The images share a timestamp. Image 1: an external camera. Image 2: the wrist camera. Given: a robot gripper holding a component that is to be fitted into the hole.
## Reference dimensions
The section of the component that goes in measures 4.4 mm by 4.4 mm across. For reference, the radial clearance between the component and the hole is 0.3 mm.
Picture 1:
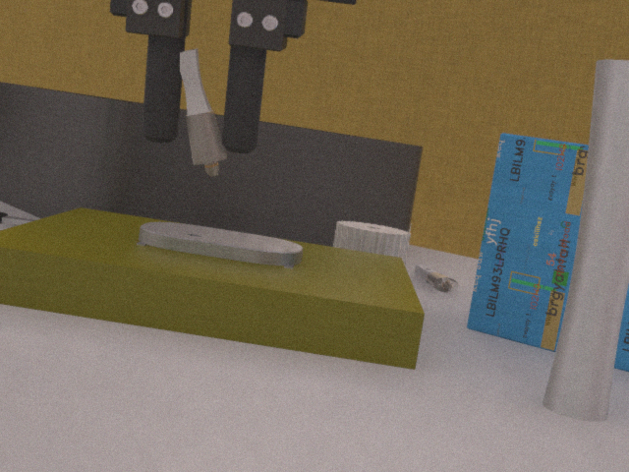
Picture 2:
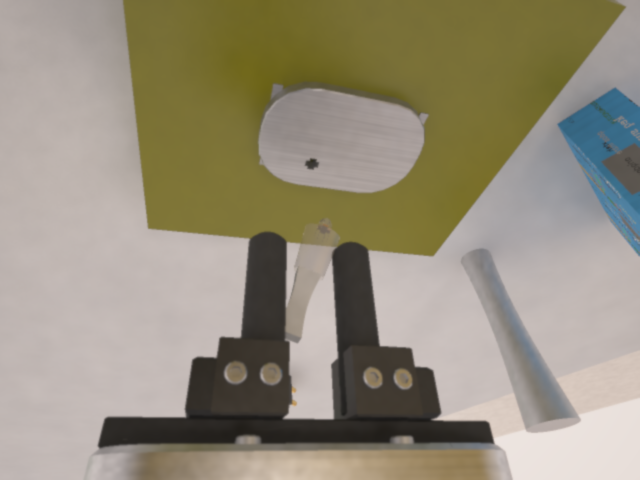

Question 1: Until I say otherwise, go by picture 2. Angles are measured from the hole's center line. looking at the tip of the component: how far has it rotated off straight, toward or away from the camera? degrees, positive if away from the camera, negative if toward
-2.2°
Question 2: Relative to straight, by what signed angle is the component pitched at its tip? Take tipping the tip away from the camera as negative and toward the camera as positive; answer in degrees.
+2.2°
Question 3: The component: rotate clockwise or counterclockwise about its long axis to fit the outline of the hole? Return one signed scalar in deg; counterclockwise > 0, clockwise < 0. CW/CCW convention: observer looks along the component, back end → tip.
0.0
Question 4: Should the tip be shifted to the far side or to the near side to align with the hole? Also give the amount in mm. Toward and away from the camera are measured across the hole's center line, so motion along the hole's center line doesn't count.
7.1 mm to the near side
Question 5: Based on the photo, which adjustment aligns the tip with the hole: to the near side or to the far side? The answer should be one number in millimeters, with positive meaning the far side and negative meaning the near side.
-7.1
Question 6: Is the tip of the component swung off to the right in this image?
Yes.
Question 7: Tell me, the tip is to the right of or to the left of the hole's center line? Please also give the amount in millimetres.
2.5 mm right
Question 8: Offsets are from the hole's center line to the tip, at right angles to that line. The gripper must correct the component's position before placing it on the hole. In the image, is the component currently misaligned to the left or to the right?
To the right
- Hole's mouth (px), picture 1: (194, 235)
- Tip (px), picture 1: (213, 175)
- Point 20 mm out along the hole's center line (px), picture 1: (201, 178)
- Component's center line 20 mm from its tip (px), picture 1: (200, 118)
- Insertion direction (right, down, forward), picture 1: [-0.15, 0.98, 0.12]
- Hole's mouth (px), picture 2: (311, 164)
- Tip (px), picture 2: (326, 220)
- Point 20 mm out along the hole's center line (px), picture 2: (316, 202)
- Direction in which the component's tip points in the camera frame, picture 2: [0.28, -0.77, 0.57]
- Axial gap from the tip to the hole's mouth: 22.0 mm
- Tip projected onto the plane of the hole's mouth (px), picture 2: (320, 178)
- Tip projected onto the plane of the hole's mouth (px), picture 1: (205, 239)
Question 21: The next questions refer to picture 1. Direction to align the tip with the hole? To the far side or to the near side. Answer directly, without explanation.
Far side
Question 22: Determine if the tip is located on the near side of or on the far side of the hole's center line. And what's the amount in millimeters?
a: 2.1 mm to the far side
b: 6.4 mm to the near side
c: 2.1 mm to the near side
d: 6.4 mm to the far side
b
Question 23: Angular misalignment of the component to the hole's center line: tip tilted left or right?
Right
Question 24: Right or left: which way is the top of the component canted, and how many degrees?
Left, 20.4 degrees
